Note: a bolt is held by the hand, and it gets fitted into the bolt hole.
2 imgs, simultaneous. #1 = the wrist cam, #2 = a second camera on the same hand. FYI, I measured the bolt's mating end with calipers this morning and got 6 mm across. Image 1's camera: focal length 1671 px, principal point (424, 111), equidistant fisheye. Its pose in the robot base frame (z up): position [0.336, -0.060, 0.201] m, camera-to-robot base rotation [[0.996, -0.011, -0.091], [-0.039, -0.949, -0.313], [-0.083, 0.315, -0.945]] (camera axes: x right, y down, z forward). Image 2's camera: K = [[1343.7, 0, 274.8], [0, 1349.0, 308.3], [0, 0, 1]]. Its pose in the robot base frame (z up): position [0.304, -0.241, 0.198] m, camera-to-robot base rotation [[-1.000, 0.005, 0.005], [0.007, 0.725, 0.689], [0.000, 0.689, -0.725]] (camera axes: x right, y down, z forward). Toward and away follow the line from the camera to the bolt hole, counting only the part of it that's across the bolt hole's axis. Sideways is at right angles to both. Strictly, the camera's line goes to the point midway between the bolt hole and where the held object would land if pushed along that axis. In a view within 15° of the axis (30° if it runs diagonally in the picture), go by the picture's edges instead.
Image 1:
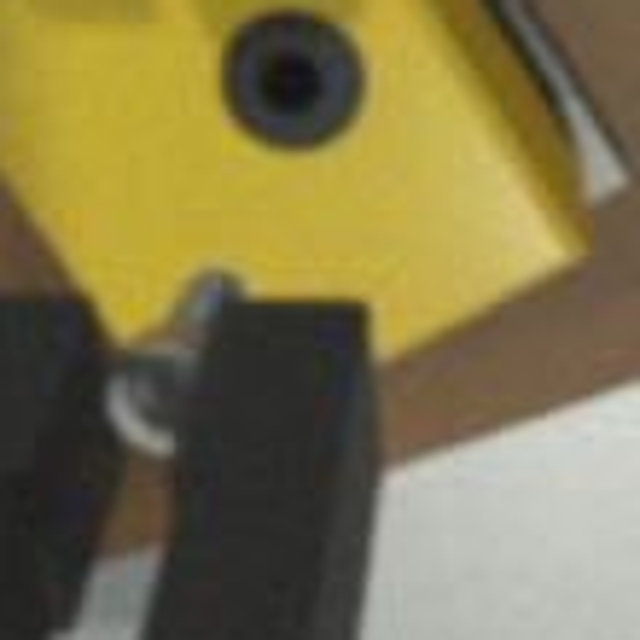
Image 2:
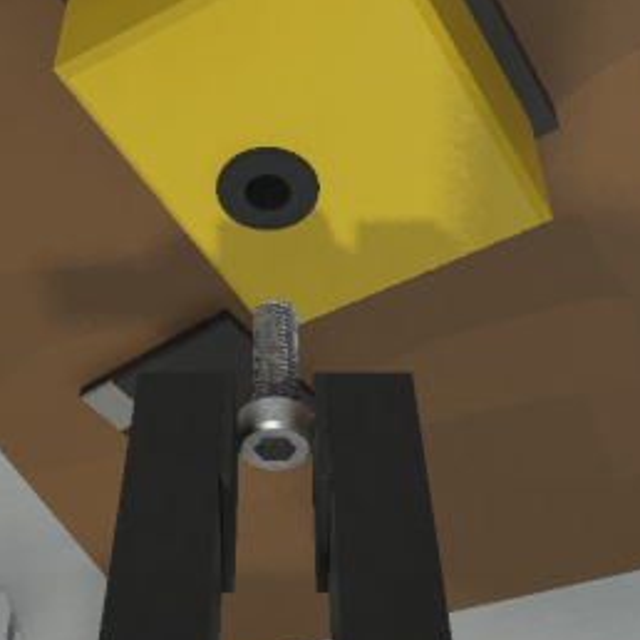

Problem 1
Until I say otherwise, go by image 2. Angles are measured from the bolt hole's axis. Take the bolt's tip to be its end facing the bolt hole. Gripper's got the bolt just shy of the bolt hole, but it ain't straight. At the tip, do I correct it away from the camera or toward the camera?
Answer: Away
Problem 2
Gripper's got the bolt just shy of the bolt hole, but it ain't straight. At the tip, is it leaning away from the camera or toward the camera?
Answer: Toward
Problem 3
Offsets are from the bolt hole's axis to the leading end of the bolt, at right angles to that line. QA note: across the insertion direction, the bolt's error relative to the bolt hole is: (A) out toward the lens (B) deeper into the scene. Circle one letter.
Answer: A
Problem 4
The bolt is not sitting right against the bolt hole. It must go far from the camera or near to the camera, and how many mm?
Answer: Far from the camera, by 8.3 mm.
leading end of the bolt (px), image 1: (218, 297)
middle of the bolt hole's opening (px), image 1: (290, 83)
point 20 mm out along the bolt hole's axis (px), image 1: (256, 147)
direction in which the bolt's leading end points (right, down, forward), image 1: [0.08, -0.26, 0.96]
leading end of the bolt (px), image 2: (275, 314)
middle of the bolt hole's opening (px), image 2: (267, 192)
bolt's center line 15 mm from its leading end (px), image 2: (275, 404)
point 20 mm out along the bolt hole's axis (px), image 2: (267, 280)
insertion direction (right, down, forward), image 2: [0.00, -0.69, 0.73]
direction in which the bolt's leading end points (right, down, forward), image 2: [0.00, -0.73, 0.68]
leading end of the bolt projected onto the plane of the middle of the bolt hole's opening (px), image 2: (275, 149)
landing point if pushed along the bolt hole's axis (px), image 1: (283, 157)
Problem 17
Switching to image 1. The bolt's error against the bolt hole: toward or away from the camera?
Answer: Away
